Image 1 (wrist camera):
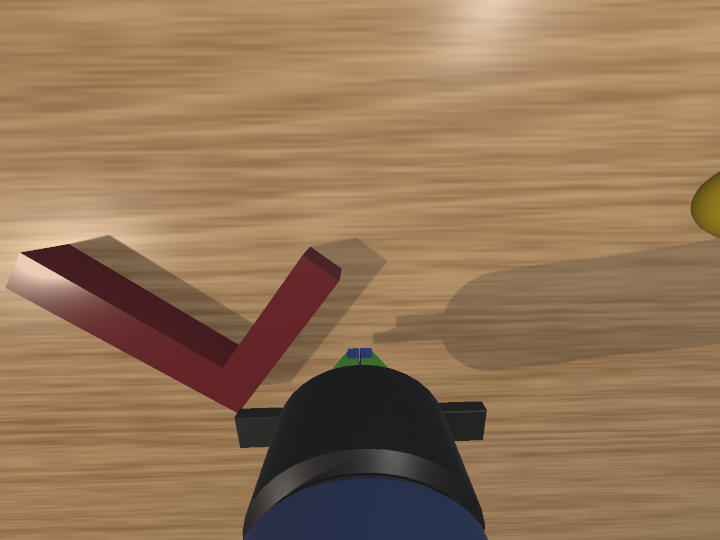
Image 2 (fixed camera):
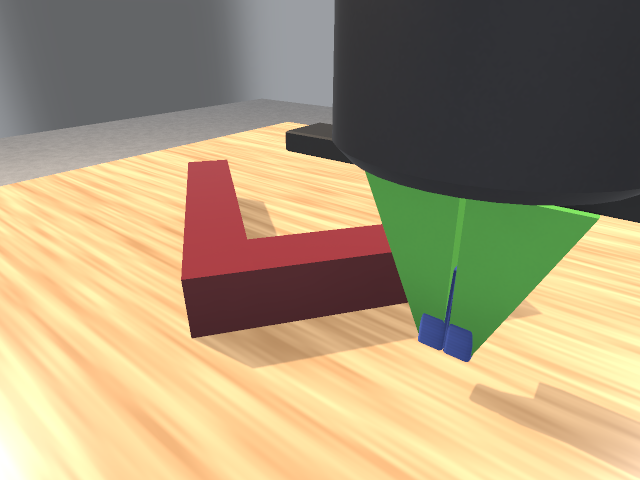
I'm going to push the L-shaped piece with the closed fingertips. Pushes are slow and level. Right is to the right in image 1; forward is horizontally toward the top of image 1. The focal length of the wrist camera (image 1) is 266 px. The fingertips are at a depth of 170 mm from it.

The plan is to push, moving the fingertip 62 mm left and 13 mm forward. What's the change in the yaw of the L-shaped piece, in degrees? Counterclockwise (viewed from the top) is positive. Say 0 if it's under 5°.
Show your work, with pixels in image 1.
The push goes from (359, 353) to (259, 336).
In image 1, it goes mostly left.
The center of mass is at (203, 325).
The push's line passes through the center of mass.
Pushing left, through the center of mass, slides it with almost no turn.
Answer: 0
